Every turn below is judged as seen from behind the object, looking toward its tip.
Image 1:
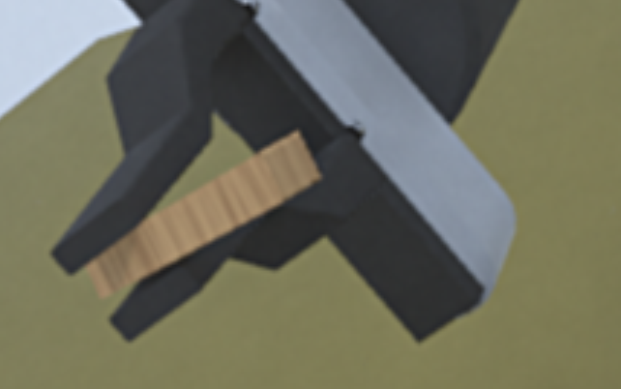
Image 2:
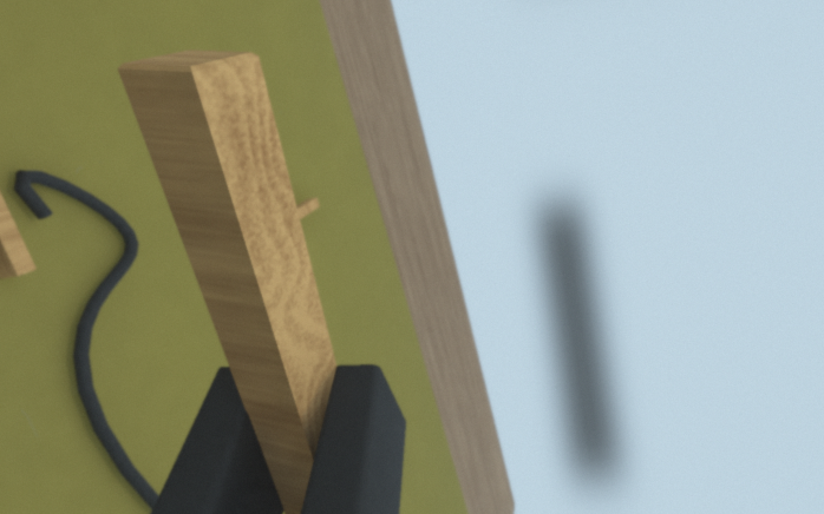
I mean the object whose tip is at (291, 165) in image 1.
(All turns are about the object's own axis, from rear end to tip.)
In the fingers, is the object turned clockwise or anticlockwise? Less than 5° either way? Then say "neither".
Anticlockwise
